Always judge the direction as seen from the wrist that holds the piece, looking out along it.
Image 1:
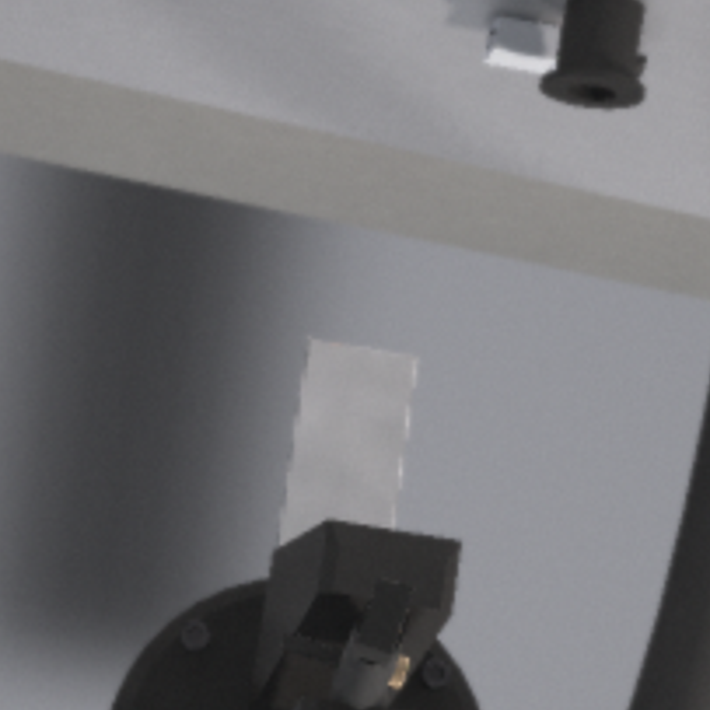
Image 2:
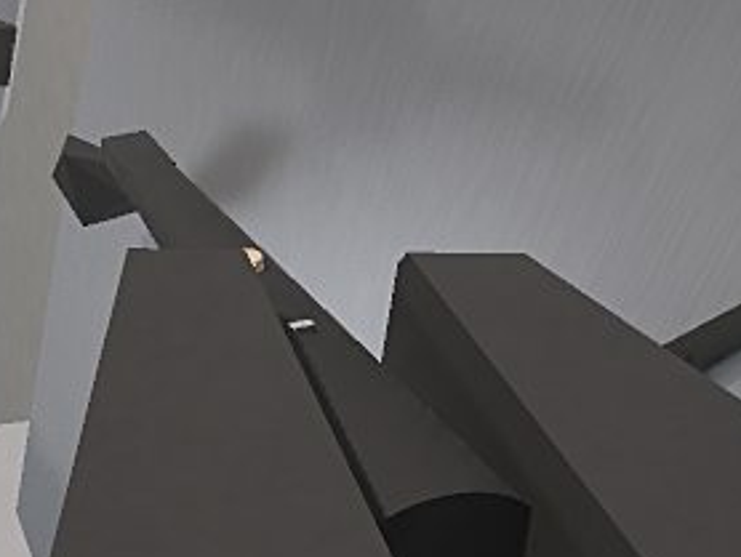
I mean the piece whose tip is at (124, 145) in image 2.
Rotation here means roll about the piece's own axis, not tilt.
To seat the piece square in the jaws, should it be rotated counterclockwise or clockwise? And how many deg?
10 degrees clockwise
